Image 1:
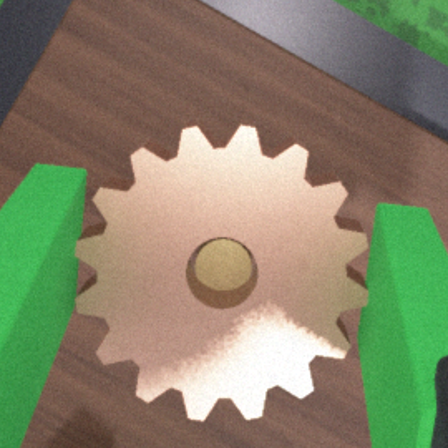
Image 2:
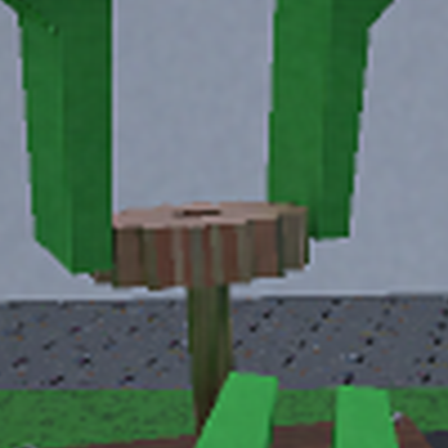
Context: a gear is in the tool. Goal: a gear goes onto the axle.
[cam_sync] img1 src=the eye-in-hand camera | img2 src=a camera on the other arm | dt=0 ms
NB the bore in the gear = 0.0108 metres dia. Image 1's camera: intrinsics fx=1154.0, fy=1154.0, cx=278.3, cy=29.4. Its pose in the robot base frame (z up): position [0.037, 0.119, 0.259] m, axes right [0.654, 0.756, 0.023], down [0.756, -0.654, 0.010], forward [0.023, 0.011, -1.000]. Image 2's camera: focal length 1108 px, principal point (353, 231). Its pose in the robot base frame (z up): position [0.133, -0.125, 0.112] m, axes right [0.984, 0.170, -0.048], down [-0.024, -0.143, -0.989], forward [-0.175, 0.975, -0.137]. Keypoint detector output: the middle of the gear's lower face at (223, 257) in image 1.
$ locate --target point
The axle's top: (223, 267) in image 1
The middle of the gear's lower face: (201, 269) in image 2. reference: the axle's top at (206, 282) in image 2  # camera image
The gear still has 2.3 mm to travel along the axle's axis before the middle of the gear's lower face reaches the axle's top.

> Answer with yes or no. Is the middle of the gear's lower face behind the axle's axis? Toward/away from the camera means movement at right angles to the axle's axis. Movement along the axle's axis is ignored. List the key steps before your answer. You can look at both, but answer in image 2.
Image 2: leading end at (201, 269), axle at (206, 282)
Image 1: leading end at (223, 257), axle at (223, 267)
Let g be the gap along the axis, d the offset away from image 2's camera, and s the offset to the right in image 2
s ≈ -1.0 mm
In image 2 it looks 2.6 mm out along the axis: 0.98 g + 0.17 d = 2.6
In image 1 it looks -1.6 mm out along the axis: 0.21 g - 0.89 d + 0.41 s = -1.6
Solving: g = 2.3 mm, d = 1.9 mm
Answer: Yes
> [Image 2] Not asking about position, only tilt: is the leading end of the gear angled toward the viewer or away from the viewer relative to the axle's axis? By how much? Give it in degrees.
0°
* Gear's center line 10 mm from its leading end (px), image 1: (222, 270)
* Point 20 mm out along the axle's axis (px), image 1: (219, 297)
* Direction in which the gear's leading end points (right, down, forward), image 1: [-0.02, -0.01, 1.00]
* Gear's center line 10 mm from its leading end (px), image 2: (198, 221)
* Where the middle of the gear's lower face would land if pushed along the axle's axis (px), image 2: (202, 280)
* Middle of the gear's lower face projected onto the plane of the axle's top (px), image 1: (224, 254)
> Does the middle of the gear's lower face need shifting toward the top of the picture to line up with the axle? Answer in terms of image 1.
No
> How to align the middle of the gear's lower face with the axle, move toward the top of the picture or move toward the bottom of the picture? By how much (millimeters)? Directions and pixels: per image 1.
Down, 2.1 mm
